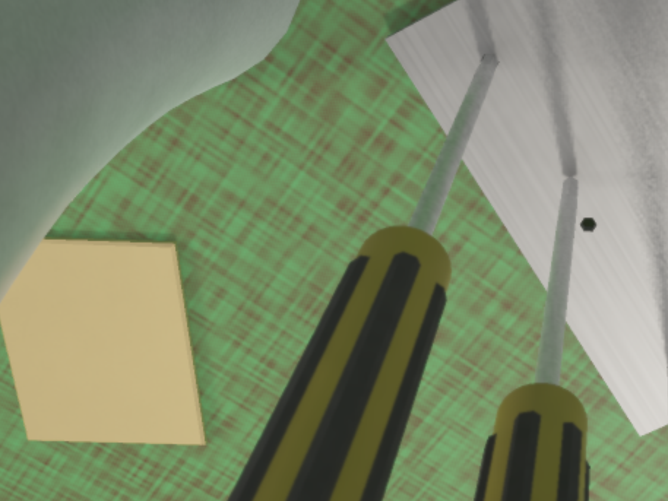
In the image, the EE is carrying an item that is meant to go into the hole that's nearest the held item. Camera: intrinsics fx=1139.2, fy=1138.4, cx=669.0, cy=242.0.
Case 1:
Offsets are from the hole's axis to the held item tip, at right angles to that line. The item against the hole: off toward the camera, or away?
toward the camera
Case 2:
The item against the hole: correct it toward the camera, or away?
away
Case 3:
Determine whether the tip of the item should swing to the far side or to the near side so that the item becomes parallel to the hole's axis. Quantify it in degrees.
Near side, 4 degrees
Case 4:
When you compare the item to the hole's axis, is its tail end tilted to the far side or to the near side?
Near side
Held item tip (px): (571, 184)
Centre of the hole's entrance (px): (588, 224)
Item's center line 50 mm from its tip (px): (557, 296)
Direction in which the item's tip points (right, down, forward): [-0.04, -0.38, 0.93]
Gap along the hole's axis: 2 mm
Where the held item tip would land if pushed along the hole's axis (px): (571, 180)
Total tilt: 4 degrees
